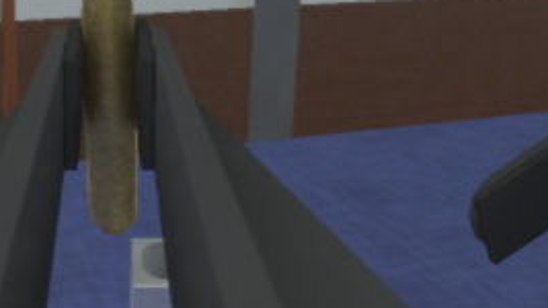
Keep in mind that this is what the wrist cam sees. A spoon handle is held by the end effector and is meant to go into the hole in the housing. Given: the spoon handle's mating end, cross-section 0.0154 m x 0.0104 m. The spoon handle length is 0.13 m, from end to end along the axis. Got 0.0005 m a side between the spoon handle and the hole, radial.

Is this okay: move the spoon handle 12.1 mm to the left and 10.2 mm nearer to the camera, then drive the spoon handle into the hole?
No. That move goes the wrong way. Swing the spoon handle's top 11° further from the camera, pivoting on its bottom. Turn it 7° clockwise, as seen from its top. Shift the spoon handle 12.1 mm to the right and 10.2 mm nearer to the camera. Then push it straight in.

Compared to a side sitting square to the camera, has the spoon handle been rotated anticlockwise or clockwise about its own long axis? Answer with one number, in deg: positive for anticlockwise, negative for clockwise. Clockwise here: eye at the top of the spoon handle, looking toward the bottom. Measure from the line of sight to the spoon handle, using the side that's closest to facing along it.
+6
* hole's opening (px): (168, 260)
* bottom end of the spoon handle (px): (113, 222)
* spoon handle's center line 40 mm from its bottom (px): (108, 59)
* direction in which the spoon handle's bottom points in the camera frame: [0.02, 0.89, 0.45]
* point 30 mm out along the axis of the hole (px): (171, 124)
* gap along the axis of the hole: 3.5 mm
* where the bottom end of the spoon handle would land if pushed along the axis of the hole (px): (113, 236)
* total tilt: 11°
